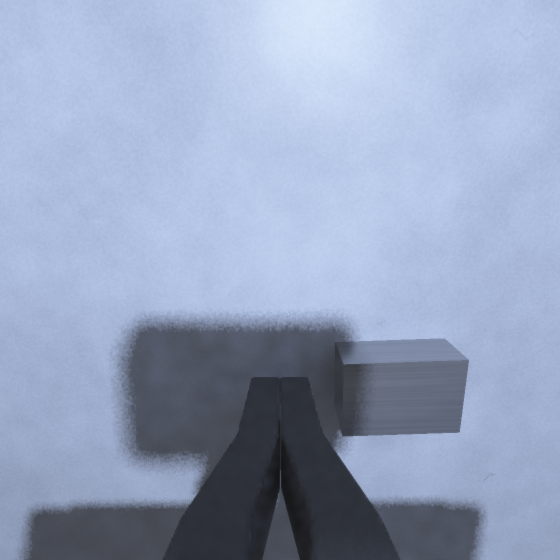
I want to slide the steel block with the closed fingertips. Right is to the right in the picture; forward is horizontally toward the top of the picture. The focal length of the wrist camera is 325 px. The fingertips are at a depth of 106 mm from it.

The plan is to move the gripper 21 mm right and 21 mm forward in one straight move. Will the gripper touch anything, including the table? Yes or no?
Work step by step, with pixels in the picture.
Path of the gripper's tip: (279, 404) to (348, 346)
Height above the table: 11 mm to 11 mm
After 15 mm, a finger hits the steel block at (344, 364).
Answer: Yes

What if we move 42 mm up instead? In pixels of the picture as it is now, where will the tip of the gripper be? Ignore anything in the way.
(280, 537)
